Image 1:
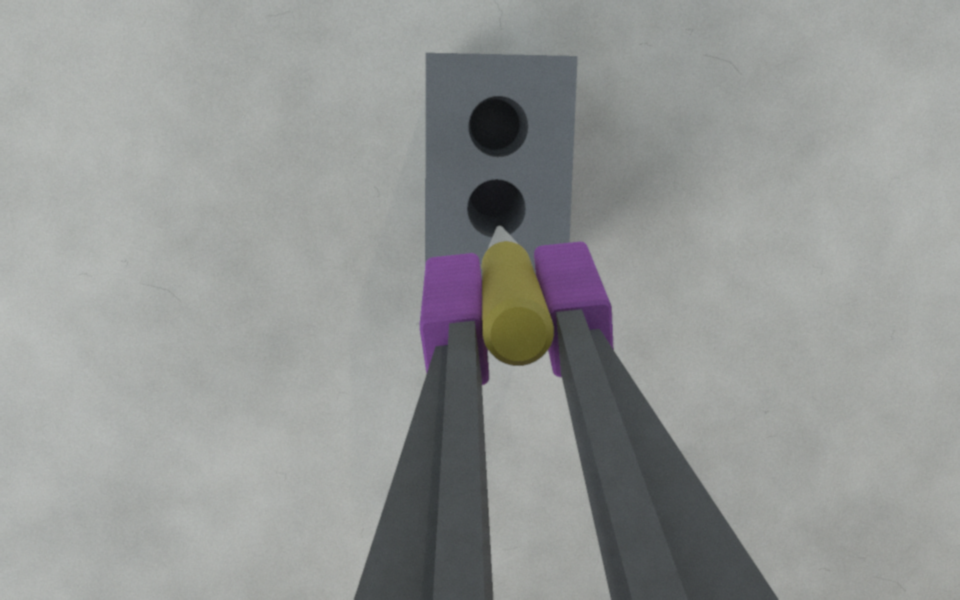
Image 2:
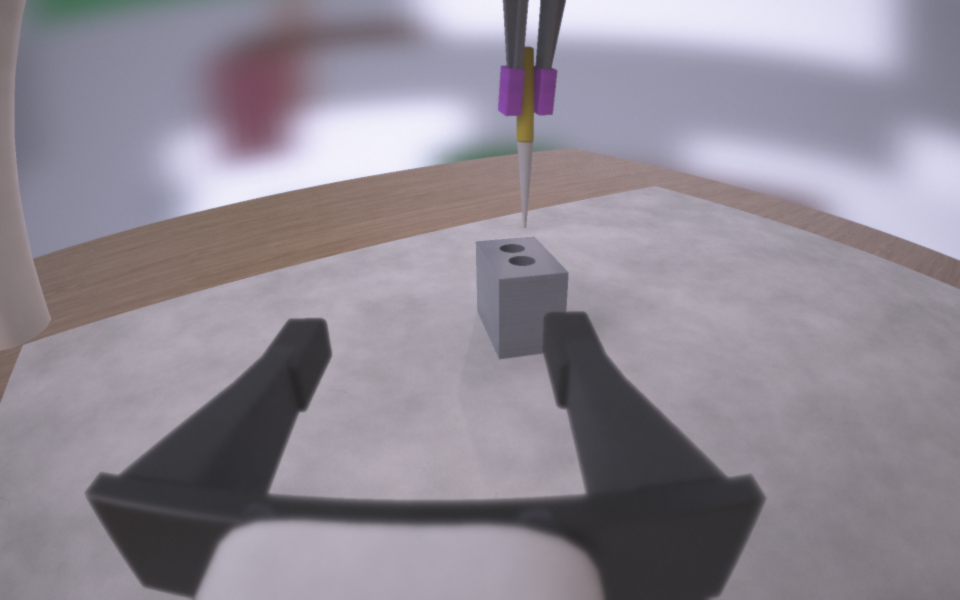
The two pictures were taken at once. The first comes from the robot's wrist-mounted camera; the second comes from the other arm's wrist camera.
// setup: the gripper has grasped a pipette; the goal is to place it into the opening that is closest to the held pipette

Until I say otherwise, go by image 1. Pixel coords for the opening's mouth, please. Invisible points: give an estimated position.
(496, 208)
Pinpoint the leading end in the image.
(499, 229)
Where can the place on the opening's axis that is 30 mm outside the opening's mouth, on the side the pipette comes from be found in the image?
(499, 222)
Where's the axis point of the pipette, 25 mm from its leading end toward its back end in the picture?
(502, 245)
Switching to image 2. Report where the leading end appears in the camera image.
(524, 227)
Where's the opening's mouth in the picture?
(522, 260)
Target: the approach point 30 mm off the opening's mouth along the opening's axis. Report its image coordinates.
(522, 211)
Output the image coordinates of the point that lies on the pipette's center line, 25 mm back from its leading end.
(525, 184)
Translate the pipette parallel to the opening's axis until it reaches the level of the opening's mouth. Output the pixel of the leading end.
(524, 262)
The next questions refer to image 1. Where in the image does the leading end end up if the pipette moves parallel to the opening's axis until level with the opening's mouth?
(497, 219)
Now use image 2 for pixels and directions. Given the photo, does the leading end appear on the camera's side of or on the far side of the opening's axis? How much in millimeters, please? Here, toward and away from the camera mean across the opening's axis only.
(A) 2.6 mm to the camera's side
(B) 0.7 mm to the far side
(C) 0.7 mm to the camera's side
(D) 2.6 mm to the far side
A
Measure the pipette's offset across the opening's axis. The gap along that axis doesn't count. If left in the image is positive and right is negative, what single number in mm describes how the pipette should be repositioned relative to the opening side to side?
+1.2 mm
